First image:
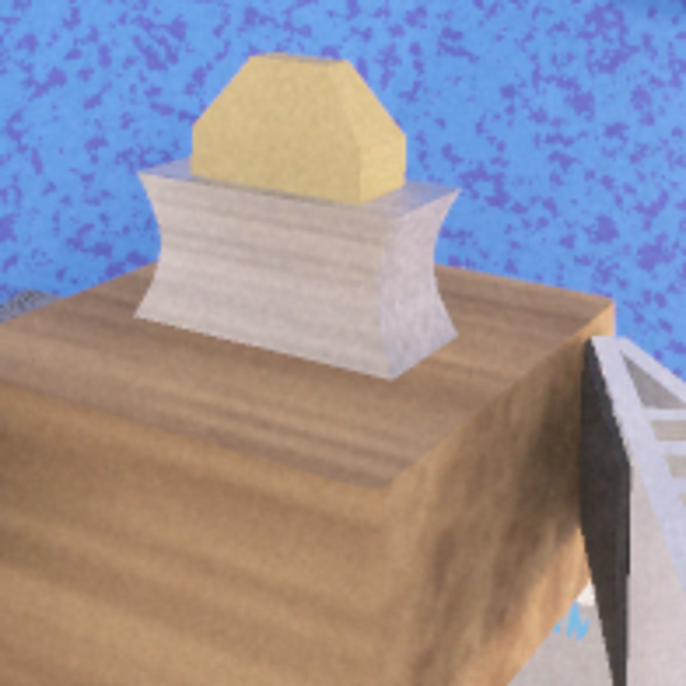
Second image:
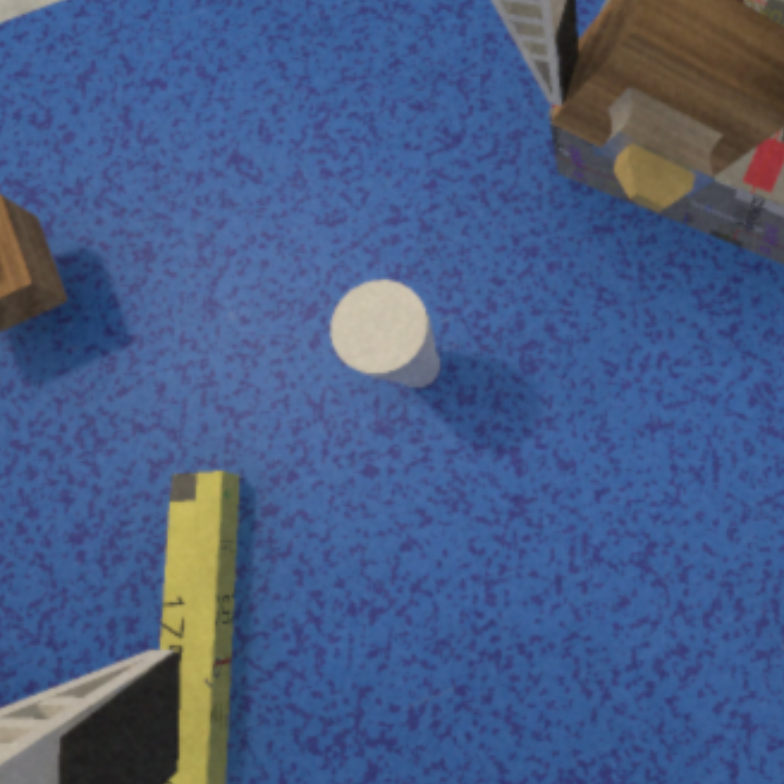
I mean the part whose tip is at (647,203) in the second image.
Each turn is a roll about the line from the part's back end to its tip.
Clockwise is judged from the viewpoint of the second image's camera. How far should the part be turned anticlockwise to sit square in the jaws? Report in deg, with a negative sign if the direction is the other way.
+28.9
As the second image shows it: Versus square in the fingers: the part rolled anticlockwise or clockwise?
Clockwise
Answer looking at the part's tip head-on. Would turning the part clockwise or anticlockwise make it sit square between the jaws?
Anticlockwise
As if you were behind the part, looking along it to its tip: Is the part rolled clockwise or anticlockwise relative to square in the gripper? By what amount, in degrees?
Anticlockwise, 28.9°
